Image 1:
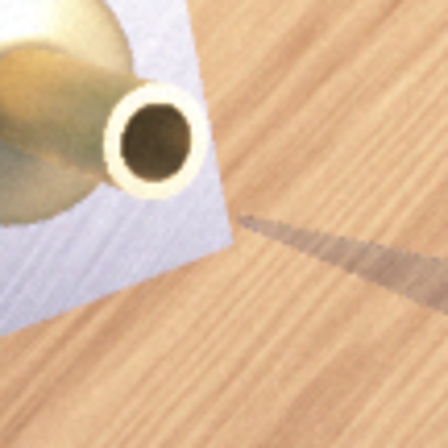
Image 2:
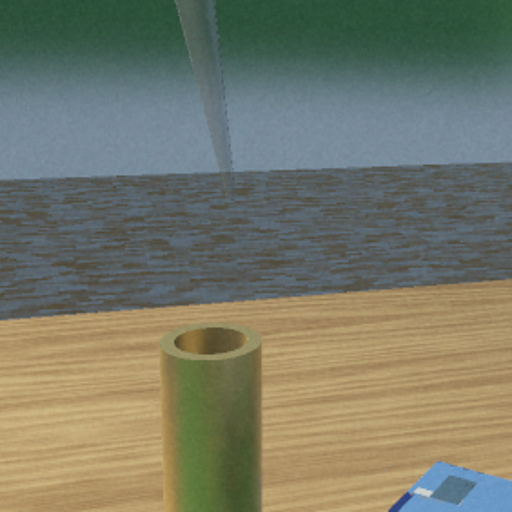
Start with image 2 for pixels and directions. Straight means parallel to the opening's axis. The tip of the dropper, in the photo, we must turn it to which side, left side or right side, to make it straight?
left
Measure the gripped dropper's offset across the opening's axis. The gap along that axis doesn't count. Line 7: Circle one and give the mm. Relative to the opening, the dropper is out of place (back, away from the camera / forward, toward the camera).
Back, away from the camera, 5.3 mm
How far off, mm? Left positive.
-3.7 mm
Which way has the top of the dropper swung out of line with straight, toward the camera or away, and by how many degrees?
Away from the camera, 10°
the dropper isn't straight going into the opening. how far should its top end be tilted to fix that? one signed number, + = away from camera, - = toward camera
-10°
